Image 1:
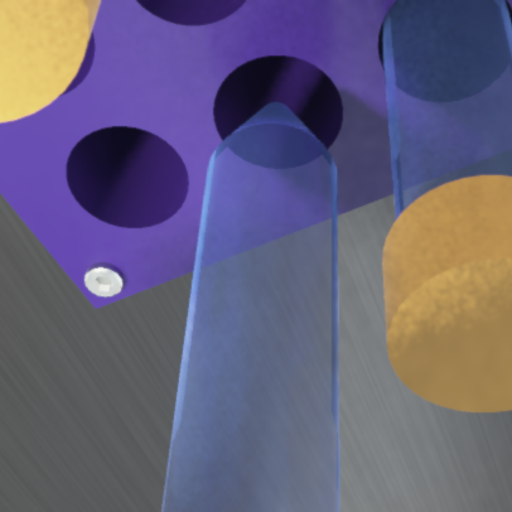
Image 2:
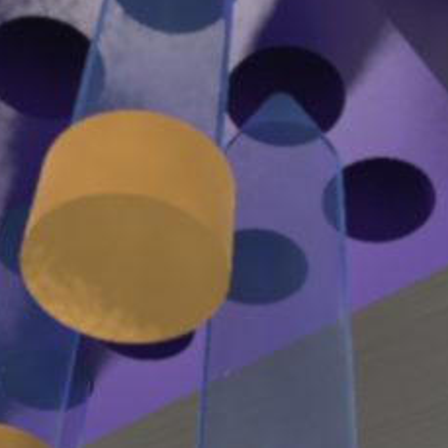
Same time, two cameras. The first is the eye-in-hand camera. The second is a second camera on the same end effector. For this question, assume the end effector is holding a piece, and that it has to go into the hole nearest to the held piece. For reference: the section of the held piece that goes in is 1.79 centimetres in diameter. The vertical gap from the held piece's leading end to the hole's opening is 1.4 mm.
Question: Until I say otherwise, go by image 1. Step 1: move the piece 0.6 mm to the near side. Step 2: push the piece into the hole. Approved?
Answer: Not yet. That move goes the wrong way. Shift the piece 0.6 mm to the far side. Then slide it straight in.
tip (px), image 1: (276, 115)
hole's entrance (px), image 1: (278, 114)
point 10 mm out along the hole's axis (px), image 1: (276, 152)
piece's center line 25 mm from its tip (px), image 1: (269, 220)
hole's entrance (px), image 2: (284, 98)
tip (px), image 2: (280, 105)
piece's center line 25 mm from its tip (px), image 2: (279, 211)
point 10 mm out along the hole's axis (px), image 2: (284, 137)
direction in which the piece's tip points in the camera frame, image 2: [0.02, -0.68, 0.73]
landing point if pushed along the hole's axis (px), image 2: (280, 99)
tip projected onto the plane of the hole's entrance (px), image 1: (276, 110)
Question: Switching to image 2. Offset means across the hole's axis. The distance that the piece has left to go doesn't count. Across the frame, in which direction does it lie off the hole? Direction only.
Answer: left
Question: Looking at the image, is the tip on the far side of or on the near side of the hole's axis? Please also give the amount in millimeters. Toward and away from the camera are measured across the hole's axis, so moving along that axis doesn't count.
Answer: 0.4 mm to the far side
